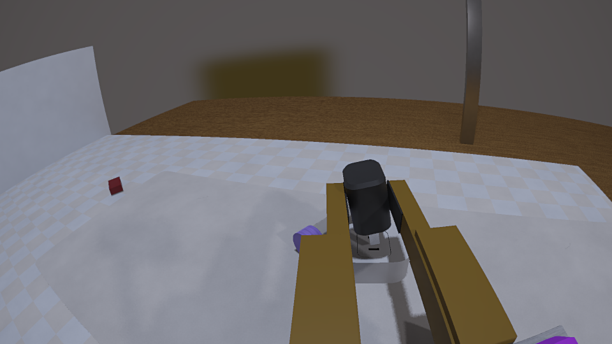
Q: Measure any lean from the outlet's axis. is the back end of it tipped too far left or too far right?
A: left
